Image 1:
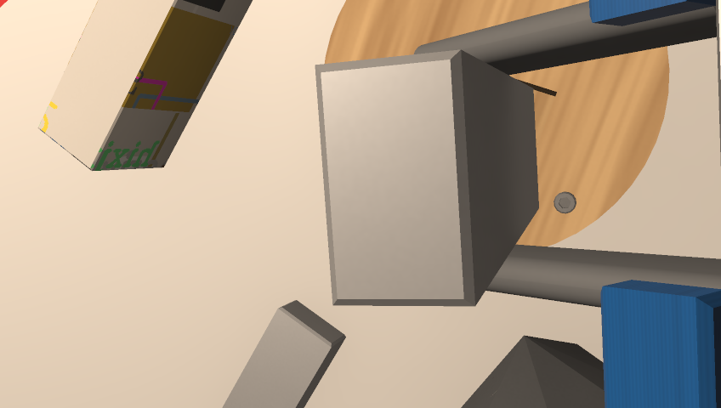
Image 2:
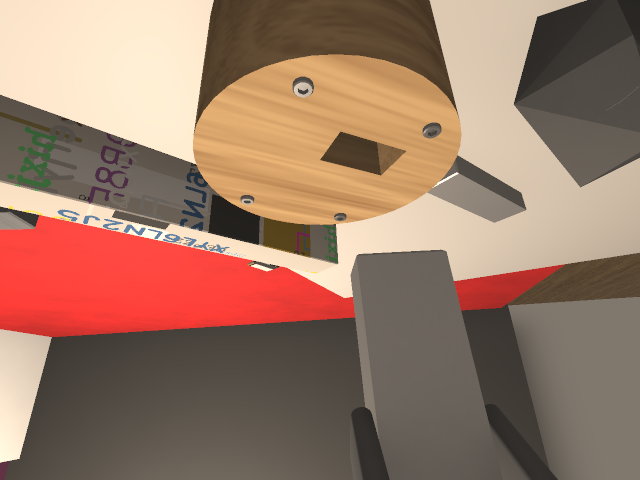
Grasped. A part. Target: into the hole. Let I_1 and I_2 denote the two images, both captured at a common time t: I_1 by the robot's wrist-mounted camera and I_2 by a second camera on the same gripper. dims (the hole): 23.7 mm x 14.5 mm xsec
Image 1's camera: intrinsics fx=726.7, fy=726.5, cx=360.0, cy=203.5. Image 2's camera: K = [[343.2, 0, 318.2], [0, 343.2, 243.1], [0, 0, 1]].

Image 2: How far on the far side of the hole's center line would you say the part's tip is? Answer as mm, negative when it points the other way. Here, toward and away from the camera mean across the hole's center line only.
-2
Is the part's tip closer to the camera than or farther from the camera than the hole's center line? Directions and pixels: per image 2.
closer
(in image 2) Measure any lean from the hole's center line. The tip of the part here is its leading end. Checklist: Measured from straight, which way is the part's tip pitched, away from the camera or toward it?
The tip is pitched 2° away from the camera.
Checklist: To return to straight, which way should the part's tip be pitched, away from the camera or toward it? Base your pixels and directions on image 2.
The tip should be pitched 2° toward the camera.
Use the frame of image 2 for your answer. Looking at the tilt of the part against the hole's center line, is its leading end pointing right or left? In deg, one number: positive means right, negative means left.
-2
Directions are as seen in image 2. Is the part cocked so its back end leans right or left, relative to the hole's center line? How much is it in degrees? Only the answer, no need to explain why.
right, 2°
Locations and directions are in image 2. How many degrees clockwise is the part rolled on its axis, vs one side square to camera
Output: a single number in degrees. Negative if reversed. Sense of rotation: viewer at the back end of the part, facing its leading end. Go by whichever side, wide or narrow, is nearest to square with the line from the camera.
16
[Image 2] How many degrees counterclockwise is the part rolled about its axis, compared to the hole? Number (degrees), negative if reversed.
23
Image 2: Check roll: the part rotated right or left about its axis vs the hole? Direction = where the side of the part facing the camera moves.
left
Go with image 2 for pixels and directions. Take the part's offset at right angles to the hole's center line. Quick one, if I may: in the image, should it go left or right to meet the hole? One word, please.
left
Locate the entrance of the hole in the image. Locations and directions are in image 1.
(511, 129)
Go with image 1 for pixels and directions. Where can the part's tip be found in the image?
(500, 150)
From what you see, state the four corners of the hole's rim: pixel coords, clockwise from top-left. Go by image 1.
(499, 73), (557, 91), (522, 184), (467, 164)
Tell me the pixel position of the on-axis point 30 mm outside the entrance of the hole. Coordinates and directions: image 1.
(489, 126)
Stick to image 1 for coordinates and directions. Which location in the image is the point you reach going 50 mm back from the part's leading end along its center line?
(453, 165)
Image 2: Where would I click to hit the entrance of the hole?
(362, 155)
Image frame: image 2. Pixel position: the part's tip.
(395, 260)
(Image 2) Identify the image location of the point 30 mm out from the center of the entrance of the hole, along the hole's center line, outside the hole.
(371, 241)
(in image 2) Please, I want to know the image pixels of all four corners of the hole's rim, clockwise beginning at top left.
(340, 131), (406, 150), (381, 175), (319, 160)
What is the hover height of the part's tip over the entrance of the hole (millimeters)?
37 mm
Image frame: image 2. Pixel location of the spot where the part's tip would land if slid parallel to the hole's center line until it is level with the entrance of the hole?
(380, 148)
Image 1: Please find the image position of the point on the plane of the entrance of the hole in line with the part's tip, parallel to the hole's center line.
(525, 149)
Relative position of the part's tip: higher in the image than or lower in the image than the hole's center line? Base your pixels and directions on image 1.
lower
